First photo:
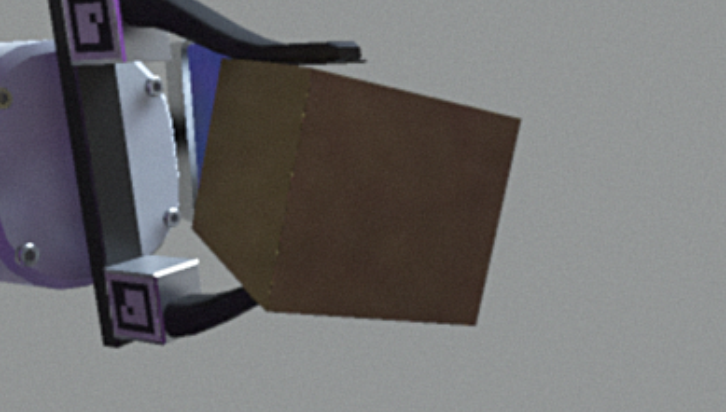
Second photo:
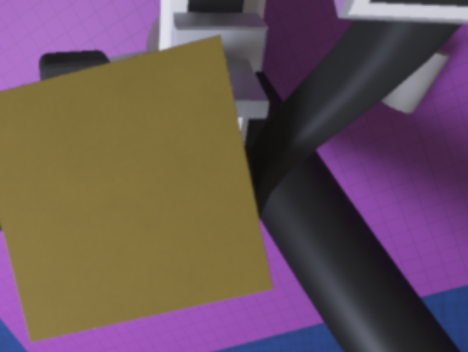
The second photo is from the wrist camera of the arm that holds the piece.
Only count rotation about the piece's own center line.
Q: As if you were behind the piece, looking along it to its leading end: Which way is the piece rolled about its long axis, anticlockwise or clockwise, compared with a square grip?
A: anticlockwise

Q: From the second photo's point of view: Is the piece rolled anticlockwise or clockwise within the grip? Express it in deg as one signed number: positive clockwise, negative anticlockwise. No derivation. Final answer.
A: -16

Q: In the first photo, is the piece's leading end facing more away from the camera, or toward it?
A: toward

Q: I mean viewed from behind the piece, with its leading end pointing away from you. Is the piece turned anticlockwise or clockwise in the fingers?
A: anticlockwise
